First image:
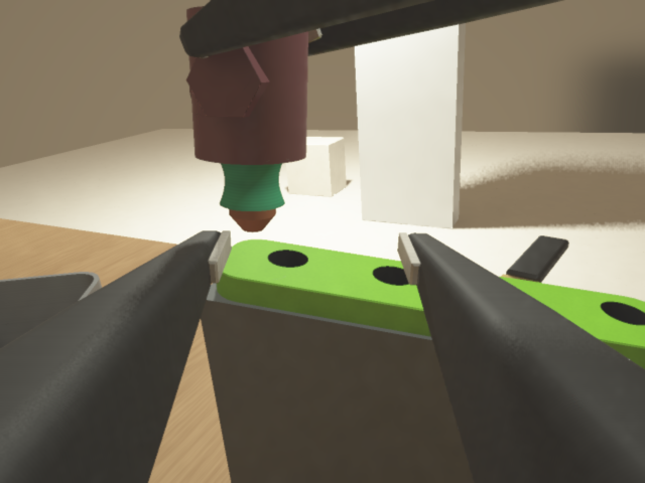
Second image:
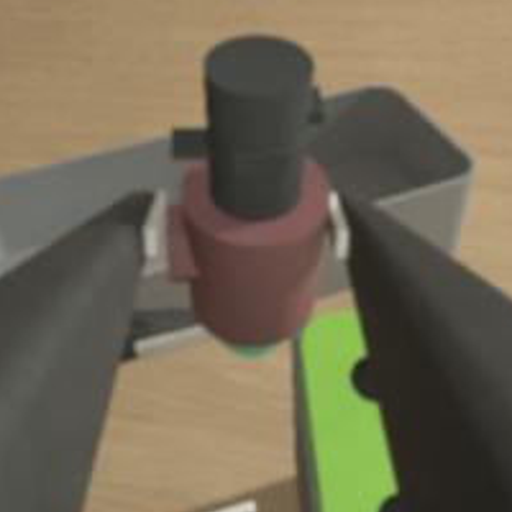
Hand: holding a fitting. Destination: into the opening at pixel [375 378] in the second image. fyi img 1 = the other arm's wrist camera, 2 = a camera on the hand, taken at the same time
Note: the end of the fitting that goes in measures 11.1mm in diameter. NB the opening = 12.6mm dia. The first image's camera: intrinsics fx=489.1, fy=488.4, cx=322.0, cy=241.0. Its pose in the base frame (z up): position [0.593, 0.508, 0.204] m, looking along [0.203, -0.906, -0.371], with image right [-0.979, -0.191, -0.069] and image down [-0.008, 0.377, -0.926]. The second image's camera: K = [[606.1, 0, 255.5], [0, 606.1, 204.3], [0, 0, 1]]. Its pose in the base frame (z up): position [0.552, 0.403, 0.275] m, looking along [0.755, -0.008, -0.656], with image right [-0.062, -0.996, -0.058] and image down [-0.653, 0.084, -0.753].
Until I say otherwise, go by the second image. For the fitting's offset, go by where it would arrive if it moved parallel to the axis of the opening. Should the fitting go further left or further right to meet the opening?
right
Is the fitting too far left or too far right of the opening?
left
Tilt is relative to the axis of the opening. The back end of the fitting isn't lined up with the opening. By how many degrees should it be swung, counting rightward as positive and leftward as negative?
-3°
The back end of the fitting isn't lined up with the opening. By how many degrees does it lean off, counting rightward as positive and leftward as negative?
+3°
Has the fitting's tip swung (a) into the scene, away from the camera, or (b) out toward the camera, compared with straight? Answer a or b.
b
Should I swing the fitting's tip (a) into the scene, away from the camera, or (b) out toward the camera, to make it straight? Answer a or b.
a
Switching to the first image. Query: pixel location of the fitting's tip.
(253, 229)
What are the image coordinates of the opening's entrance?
(288, 258)
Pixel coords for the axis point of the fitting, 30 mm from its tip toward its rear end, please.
(250, 97)
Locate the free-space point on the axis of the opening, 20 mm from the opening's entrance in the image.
(292, 196)
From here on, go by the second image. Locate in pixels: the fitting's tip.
(251, 341)
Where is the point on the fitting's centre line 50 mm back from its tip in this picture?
(255, 173)
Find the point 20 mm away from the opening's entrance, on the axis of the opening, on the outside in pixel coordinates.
(385, 339)
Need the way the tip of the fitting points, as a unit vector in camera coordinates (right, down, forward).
[-0.02, 0.70, 0.71]
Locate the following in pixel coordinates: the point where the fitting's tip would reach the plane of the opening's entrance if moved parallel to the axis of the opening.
(256, 380)
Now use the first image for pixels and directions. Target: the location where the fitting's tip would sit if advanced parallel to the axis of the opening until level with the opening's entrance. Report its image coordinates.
(250, 303)
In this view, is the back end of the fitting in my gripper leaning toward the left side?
Yes
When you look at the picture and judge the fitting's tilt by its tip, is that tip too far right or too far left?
The tip is too far right.
